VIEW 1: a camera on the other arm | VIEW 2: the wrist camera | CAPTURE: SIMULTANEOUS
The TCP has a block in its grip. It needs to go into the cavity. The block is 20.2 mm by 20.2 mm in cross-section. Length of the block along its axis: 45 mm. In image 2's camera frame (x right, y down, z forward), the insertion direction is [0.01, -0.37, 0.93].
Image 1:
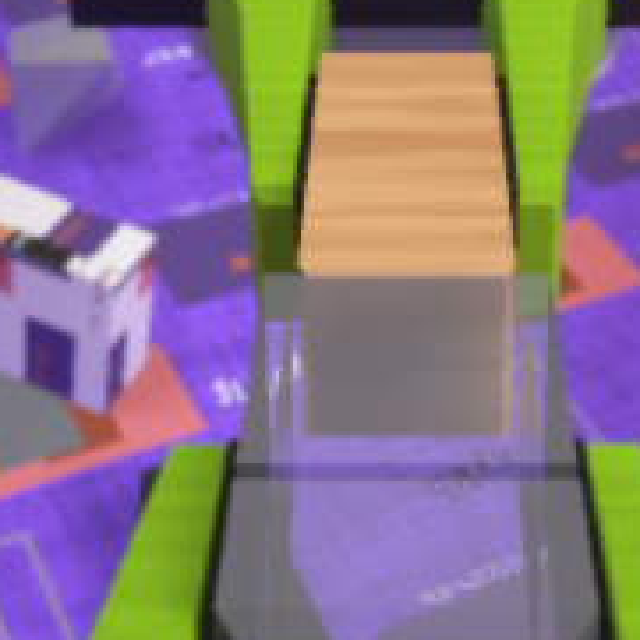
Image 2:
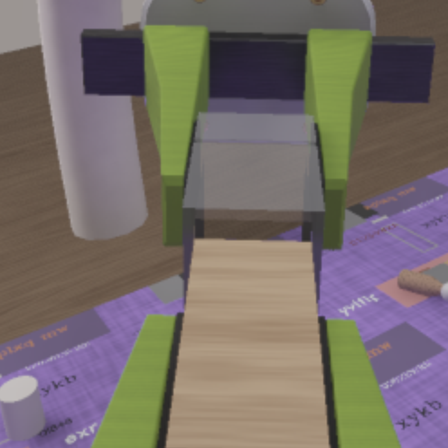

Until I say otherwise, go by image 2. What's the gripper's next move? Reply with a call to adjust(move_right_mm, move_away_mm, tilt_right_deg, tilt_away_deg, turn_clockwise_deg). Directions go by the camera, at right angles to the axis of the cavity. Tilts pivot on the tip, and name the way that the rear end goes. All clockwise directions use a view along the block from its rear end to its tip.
adjust(0.0, 0.0, 0, 0, 0)

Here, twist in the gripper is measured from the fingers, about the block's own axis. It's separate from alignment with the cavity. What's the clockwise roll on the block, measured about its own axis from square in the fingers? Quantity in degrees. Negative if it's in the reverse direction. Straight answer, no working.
0
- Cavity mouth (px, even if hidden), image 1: [406, 390]
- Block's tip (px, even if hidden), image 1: [406, 358]
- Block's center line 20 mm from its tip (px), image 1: [406, 240]
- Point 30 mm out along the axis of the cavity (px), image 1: [406, 212]
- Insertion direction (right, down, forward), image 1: [0.00, 0.39, -0.92]
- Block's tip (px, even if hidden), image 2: [251, 284]
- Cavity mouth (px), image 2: [252, 268]
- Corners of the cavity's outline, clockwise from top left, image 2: [195, 218], [311, 221], [306, 315], [195, 312]
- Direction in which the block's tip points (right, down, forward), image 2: [0.01, -0.37, 0.93]
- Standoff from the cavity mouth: 4.6 mm
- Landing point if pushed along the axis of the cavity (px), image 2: [252, 268]
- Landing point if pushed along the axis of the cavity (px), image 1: [406, 390]

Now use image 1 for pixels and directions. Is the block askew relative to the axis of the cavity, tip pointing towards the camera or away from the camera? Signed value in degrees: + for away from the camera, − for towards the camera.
0

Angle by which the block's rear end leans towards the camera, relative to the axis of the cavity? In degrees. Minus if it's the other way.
0
